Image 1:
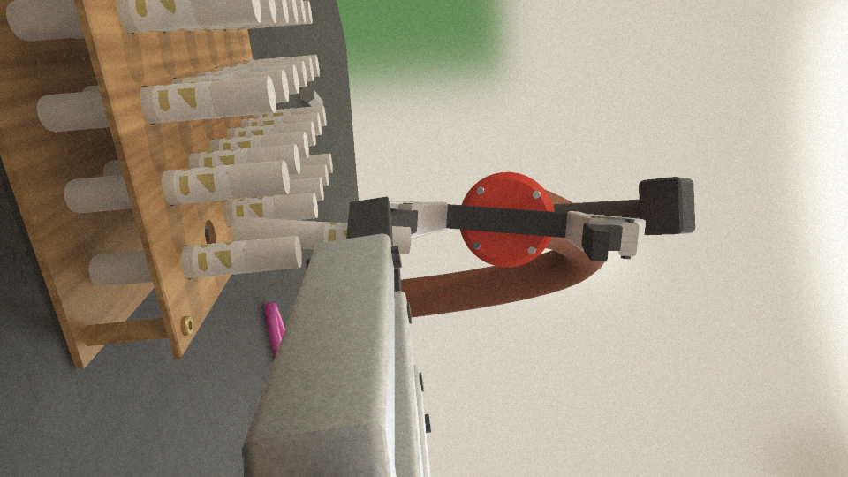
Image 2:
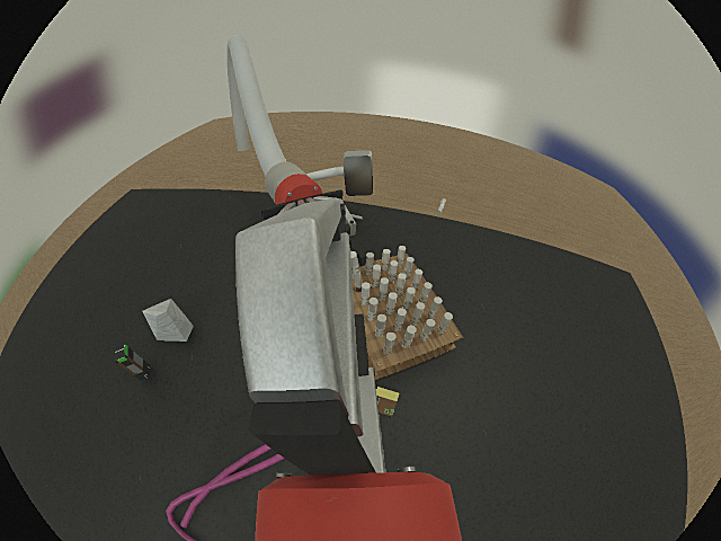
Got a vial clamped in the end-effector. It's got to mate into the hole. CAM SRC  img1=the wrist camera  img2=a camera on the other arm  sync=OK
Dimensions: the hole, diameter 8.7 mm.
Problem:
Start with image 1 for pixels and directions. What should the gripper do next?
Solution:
Tilt the vial's back end 9 degrees up in the image and 7 degrees closer to the camera, pivoting on its tip. Shift the vial 1 mm down in the image. Then slide it straight in.
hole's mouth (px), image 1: (210, 235)
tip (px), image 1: (234, 230)
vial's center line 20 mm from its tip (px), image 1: (306, 234)
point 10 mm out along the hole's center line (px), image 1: (246, 231)
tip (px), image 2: (359, 285)
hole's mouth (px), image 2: (358, 289)
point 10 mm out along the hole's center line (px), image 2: (358, 283)
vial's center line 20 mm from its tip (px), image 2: (356, 273)
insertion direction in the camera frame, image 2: [-0.06, 0.68, 0.73]
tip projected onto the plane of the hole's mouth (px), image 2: (358, 289)
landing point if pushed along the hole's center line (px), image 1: (210, 233)
